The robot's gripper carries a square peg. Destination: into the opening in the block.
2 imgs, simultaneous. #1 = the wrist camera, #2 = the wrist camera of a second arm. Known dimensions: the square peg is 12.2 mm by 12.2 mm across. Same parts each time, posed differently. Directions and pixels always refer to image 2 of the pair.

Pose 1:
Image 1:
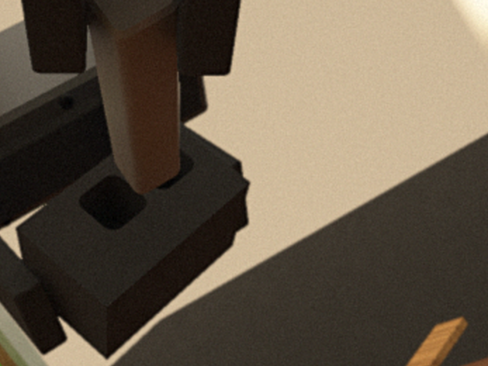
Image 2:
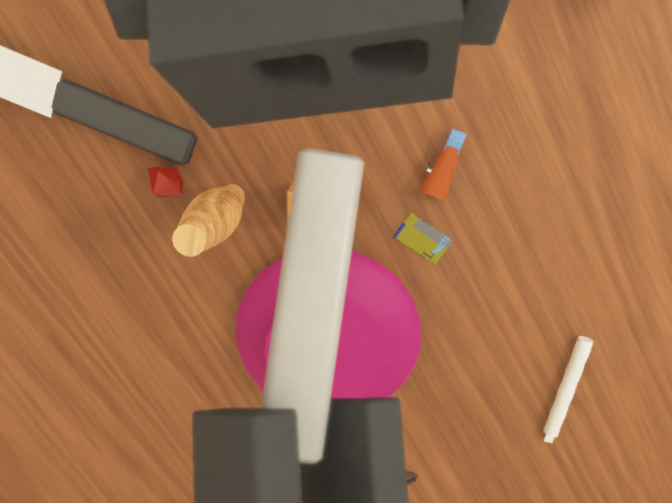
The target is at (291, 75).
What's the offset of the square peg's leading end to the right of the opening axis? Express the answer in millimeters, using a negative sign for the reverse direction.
6
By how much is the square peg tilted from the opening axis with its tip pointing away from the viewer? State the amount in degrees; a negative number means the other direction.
-7
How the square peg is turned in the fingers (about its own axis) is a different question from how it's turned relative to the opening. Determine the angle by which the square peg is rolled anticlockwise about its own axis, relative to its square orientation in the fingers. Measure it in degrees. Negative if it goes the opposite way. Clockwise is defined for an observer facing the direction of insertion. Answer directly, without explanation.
32
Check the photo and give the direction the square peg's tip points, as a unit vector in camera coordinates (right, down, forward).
[0.14, -0.99, 0.02]

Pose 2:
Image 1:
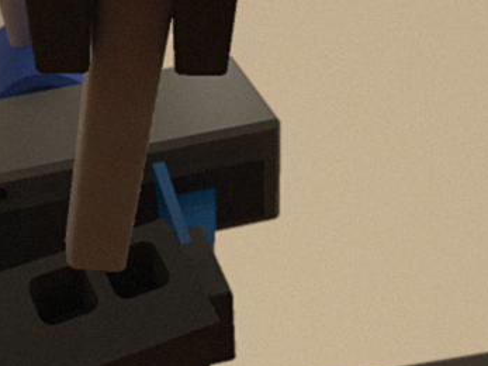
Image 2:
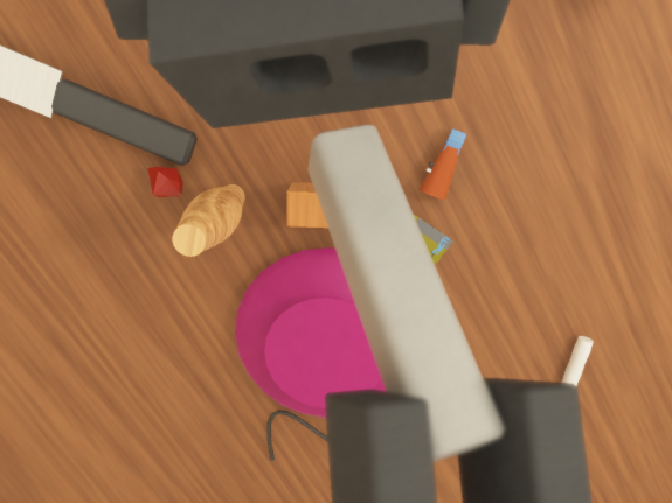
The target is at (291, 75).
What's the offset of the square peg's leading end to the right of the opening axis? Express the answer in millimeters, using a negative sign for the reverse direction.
8
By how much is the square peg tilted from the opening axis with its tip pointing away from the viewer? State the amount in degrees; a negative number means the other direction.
16
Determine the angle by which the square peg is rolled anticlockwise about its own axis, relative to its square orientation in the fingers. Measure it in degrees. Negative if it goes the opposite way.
6
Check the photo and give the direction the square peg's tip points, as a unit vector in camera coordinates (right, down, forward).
[-0.30, -0.87, 0.39]

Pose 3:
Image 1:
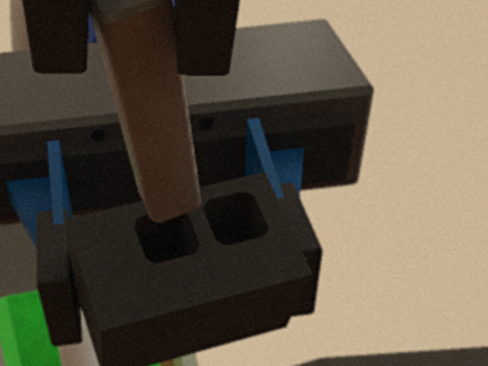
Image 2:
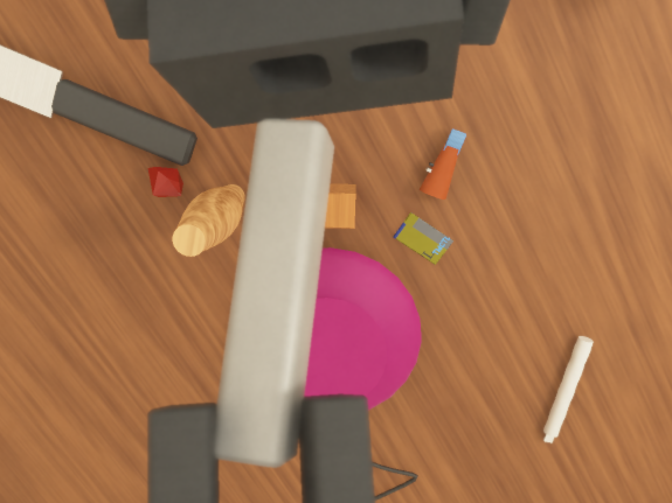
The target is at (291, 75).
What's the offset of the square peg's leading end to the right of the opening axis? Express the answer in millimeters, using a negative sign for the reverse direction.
0
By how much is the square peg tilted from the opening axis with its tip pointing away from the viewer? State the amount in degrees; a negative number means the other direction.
1
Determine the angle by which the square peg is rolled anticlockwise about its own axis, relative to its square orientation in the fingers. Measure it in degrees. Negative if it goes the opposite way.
19
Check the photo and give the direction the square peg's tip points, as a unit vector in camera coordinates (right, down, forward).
[0.12, -0.98, 0.16]
